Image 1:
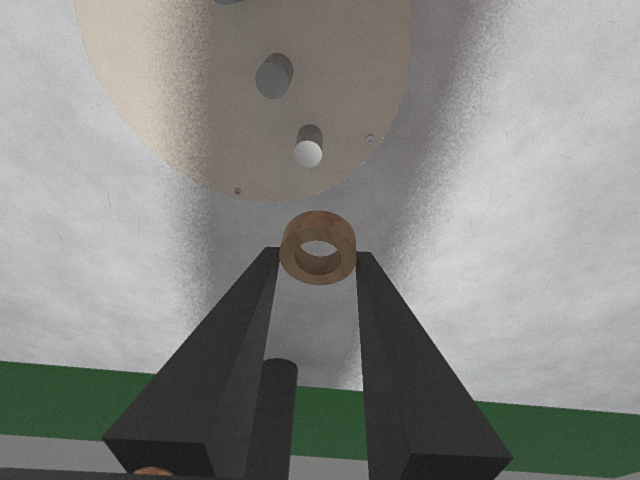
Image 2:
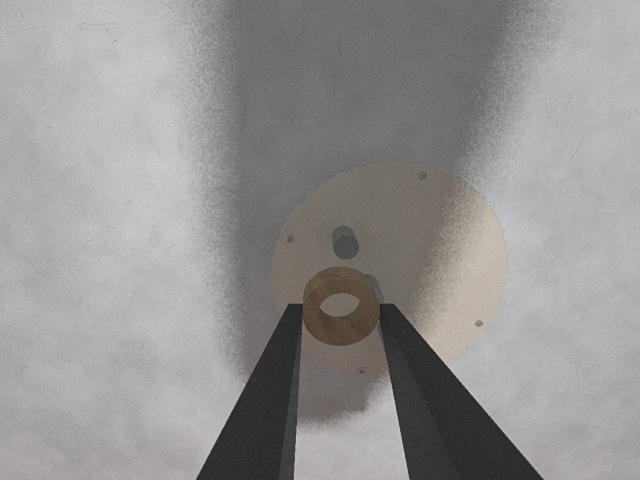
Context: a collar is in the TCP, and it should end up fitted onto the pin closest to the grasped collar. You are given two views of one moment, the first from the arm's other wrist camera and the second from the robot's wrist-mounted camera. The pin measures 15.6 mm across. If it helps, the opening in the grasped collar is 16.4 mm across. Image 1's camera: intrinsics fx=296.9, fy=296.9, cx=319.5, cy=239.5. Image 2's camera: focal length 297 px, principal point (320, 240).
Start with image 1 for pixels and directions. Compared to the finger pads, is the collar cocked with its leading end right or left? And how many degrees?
right, 2°
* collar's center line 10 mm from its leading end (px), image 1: (317, 257)
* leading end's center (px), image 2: (338, 298)
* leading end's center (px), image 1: (319, 240)
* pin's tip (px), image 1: (307, 154)
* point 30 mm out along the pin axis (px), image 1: (303, 182)
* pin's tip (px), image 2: (346, 247)
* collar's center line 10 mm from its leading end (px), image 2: (341, 313)
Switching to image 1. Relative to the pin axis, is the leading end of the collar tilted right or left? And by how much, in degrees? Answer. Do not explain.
right, 2°
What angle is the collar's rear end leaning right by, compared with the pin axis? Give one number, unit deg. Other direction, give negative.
-2
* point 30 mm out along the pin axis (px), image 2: (351, 266)
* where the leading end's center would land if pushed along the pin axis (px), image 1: (323, 158)
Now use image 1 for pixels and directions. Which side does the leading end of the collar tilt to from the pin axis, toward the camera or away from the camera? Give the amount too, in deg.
away, 3°
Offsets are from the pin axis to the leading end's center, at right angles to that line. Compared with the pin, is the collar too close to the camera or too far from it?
Too far
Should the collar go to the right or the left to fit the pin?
It should go to the left.
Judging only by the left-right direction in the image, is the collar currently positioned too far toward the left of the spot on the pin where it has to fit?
No
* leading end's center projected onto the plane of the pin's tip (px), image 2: (331, 244)
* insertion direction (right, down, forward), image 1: [0.03, -0.66, 0.75]
